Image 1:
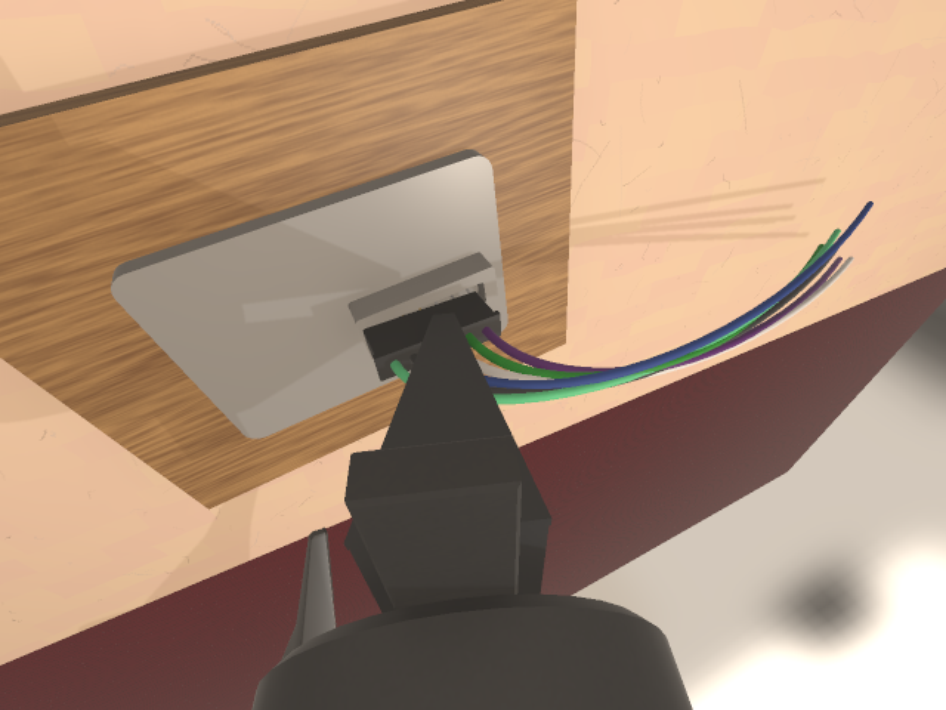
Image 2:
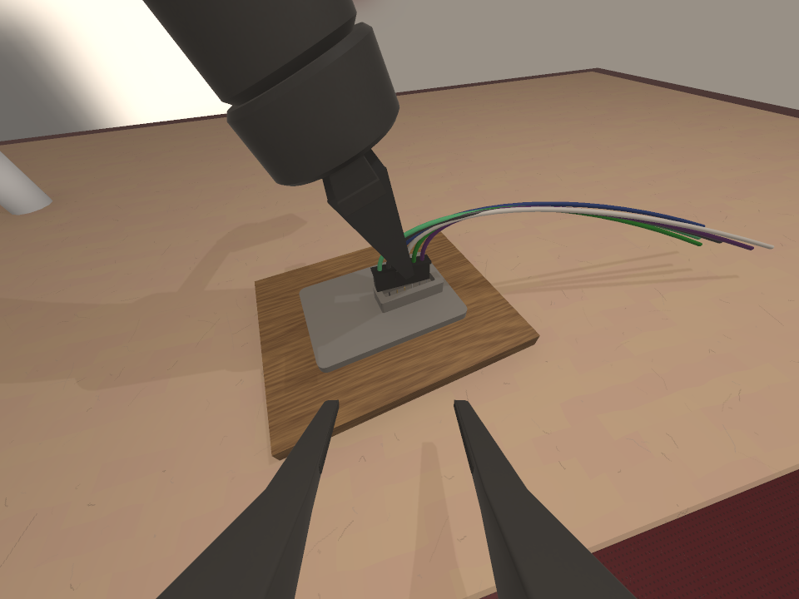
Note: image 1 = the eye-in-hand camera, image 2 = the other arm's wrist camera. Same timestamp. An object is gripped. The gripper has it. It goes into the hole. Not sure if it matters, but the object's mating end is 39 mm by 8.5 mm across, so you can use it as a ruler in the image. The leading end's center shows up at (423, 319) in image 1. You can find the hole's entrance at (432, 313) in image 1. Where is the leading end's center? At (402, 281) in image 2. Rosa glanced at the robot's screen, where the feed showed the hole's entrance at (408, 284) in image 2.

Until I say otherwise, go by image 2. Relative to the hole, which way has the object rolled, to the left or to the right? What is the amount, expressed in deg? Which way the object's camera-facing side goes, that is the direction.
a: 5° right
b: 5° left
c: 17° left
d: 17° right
b

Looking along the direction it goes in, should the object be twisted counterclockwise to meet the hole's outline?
Yes.

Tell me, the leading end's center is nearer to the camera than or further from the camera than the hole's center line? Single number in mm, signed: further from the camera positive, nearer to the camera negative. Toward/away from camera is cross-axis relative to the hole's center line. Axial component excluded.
0.0

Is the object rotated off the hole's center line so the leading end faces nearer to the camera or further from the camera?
Nearer

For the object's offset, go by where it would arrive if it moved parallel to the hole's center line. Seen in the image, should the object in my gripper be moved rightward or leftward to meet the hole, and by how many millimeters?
Rightward, 4.5 mm

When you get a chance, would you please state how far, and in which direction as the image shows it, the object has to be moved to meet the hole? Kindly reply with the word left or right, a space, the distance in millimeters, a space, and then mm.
right 4.5 mm
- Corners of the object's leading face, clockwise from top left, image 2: (374, 284), (425, 271), (429, 279), (377, 292)
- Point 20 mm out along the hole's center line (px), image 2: (407, 263)
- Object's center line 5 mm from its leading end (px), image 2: (401, 276)
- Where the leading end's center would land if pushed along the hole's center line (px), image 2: (402, 284)
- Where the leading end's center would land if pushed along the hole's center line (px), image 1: (420, 314)
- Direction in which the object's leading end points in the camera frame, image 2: [0.05, 0.71, 0.70]

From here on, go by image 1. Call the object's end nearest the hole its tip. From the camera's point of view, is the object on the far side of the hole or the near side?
The near side

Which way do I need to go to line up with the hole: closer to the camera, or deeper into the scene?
Deeper into the scene.
